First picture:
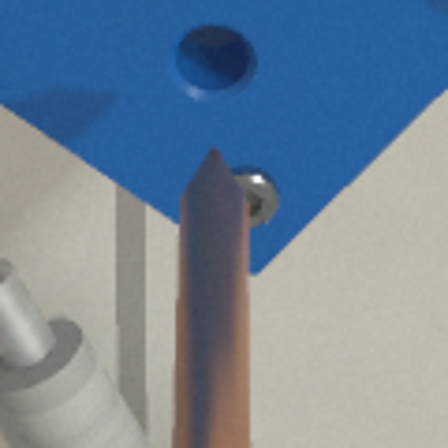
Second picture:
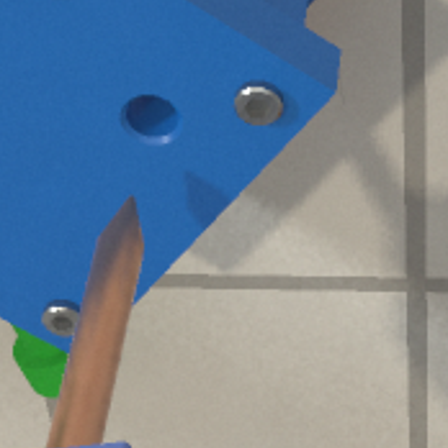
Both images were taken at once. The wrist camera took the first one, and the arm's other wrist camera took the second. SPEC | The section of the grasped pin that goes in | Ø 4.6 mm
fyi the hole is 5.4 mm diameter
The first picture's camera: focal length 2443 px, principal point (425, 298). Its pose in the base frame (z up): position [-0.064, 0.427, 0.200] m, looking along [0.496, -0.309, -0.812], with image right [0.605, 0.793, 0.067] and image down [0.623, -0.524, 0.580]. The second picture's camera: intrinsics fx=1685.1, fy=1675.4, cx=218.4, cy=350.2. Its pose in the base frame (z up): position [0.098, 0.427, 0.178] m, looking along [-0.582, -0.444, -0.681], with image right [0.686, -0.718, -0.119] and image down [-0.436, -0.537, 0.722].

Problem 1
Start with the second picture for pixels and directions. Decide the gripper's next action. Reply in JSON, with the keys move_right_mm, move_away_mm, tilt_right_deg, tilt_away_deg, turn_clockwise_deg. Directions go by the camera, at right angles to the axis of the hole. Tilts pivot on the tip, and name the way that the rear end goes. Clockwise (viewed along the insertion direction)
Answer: {"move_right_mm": 0.1, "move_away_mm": 0.1, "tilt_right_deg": 0, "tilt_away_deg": 0, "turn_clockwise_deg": 0}
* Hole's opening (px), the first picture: (212, 62)
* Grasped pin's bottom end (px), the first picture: (214, 151)
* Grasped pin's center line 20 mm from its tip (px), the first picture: (212, 323)
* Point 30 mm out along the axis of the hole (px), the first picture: (210, 302)
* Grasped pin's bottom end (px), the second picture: (131, 198)
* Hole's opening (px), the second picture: (151, 120)
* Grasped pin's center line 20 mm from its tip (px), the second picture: (97, 346)
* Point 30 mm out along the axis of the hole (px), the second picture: (102, 329)
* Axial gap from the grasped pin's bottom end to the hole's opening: 12.3 mm
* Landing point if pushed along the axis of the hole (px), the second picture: (150, 118)
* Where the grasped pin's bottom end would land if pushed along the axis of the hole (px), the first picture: (214, 61)

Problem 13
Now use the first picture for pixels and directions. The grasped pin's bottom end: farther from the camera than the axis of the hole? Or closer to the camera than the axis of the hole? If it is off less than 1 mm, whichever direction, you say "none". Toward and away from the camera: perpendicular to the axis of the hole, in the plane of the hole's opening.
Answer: none
